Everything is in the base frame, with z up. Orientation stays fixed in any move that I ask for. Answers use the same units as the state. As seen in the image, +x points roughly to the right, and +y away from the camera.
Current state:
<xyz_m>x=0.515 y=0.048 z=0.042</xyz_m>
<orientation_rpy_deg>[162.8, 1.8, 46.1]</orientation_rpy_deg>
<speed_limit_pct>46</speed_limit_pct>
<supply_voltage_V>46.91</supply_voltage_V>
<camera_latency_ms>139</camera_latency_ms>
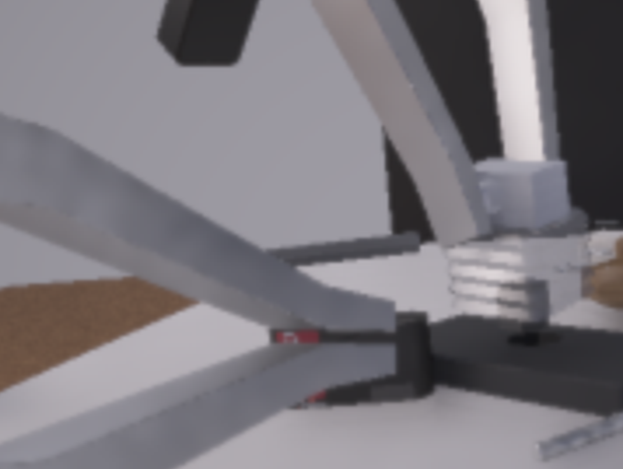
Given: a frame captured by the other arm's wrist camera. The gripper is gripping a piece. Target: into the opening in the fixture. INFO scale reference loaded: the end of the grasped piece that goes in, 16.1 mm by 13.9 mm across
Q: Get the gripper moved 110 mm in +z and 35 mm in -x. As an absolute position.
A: x=0.480 y=0.048 z=0.152

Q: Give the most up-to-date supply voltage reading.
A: 46.91 V
